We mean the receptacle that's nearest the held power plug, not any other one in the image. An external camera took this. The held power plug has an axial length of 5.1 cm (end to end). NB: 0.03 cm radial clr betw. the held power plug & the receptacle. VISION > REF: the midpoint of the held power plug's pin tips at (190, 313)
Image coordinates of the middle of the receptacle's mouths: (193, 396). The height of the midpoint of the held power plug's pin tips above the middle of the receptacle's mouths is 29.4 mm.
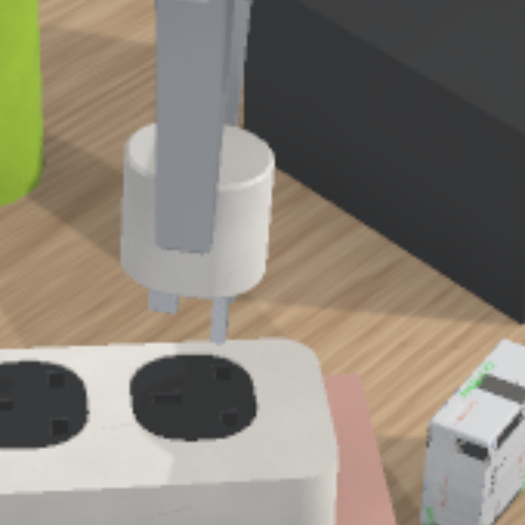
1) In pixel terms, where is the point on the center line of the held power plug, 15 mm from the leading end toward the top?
(192, 267)
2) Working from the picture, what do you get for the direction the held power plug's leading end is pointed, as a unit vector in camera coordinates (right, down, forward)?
[-0.13, 0.77, 0.62]
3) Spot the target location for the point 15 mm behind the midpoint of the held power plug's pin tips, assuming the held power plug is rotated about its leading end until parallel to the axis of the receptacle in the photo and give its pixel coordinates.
(190, 268)
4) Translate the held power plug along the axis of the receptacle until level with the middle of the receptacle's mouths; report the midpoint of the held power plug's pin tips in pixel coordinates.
(189, 396)
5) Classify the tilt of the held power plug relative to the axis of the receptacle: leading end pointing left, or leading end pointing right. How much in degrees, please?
left, 3°
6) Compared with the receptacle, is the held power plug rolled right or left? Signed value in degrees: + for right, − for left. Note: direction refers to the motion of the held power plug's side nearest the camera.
-14
